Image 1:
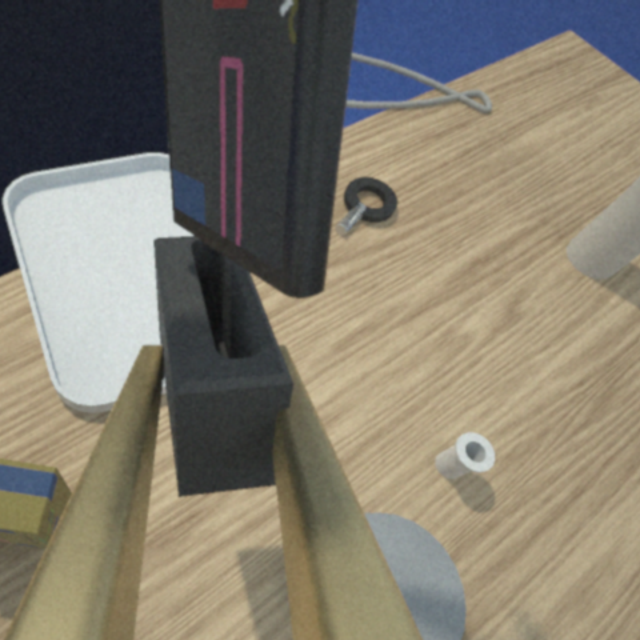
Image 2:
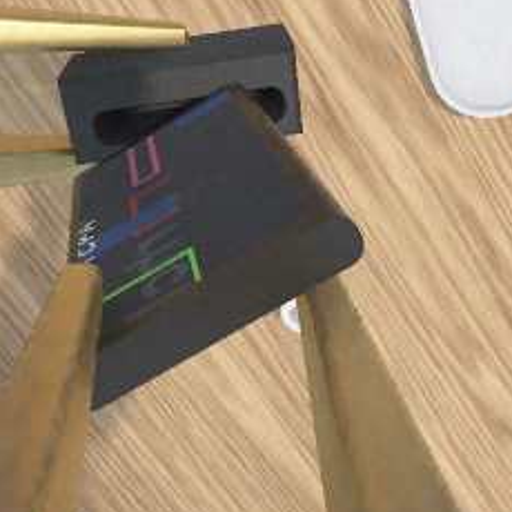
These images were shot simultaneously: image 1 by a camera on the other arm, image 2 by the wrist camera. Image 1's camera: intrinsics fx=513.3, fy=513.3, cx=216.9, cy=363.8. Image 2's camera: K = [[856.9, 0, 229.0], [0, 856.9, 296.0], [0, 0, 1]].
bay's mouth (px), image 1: (221, 289)

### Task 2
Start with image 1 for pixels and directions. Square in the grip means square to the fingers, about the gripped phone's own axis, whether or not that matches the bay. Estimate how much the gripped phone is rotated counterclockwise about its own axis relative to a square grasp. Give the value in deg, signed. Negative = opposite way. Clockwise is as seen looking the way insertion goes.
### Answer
+29
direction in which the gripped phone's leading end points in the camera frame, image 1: [0.01, 0.82, 0.57]
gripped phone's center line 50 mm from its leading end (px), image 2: (175, 195)

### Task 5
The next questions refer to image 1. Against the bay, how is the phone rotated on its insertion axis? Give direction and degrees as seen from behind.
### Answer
Anticlockwise 21°

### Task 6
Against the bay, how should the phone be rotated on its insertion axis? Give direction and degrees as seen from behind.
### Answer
Clockwise 21°

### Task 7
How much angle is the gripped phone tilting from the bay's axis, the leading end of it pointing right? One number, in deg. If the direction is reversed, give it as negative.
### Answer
+2
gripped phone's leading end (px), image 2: (161, 144)
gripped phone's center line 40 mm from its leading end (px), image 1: (239, 68)
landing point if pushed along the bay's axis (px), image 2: (163, 128)
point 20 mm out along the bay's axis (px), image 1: (223, 224)

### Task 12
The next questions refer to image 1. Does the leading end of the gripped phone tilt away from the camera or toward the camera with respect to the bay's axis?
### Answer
toward

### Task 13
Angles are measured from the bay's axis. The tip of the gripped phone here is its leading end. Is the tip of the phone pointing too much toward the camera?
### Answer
Yes
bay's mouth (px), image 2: (189, 116)

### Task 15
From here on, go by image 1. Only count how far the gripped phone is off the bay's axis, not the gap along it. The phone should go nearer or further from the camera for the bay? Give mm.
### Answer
Further, 8.2 mm.

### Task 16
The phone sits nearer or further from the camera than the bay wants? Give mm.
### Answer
Nearer, 8.2 mm.
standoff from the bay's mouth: 17.3 mm
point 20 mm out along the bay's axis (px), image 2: (189, 134)
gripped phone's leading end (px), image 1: (238, 249)
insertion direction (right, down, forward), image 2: [-0.03, -0.45, 0.89]
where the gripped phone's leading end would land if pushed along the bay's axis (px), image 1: (234, 306)
